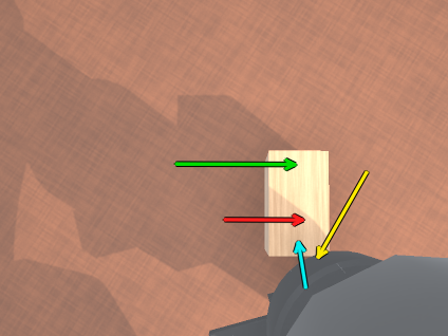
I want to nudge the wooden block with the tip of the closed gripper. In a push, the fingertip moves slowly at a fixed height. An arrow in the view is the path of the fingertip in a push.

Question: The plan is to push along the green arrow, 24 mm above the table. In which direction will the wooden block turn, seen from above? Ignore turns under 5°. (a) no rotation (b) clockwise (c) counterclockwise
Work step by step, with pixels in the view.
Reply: The push goes from (176, 163) to (294, 164).
In the view, it goes mostly right.
The center of mass is at (293, 204).
The push's line passes above the center of mass.
Pushing right, above the center of mass, turns it clockwise.
Answer: b
